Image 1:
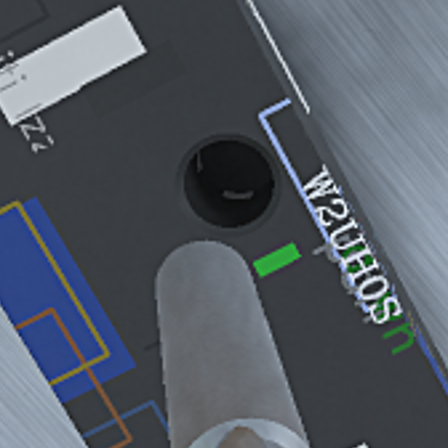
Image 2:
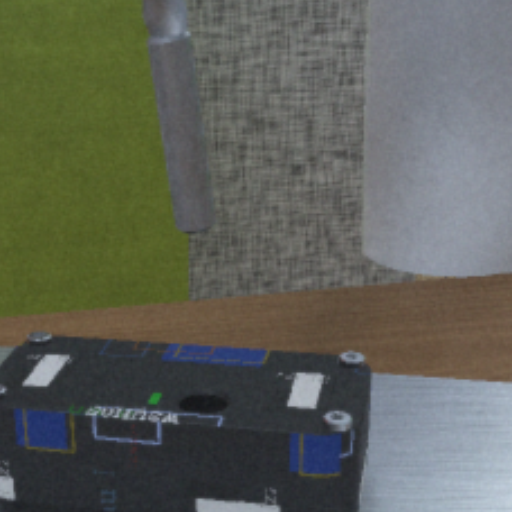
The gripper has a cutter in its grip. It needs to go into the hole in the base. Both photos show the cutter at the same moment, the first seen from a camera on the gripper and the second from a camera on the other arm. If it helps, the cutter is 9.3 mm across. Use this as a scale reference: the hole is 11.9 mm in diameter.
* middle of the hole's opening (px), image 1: (228, 185)
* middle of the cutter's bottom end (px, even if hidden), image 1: (203, 283)
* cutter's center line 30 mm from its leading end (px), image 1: (229, 405)
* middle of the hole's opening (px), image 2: (203, 400)
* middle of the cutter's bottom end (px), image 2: (196, 226)
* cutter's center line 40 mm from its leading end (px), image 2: (170, 51)
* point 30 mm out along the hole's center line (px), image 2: (202, 284)
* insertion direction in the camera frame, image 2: [0.05, 0.91, 0.42]
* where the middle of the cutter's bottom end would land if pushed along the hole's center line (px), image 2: (198, 400)
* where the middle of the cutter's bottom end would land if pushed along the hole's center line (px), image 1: (232, 194)
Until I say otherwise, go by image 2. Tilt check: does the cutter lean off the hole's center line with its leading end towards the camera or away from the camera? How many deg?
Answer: away, 5 deg
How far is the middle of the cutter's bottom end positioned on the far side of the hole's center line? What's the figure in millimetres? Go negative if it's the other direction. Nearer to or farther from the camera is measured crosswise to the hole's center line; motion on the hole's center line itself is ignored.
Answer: 0
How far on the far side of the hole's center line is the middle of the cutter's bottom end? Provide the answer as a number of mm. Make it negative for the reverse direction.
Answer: 0
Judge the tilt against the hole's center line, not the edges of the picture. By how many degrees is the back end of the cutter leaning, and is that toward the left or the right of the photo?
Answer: 7°, toward the left.
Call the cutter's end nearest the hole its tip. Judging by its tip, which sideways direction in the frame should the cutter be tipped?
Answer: Left
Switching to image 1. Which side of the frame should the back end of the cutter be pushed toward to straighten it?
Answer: Left
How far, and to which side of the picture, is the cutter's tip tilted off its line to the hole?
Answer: 9° to the left
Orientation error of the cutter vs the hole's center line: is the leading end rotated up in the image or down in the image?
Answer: up
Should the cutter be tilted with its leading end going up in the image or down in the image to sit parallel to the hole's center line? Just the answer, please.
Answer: down
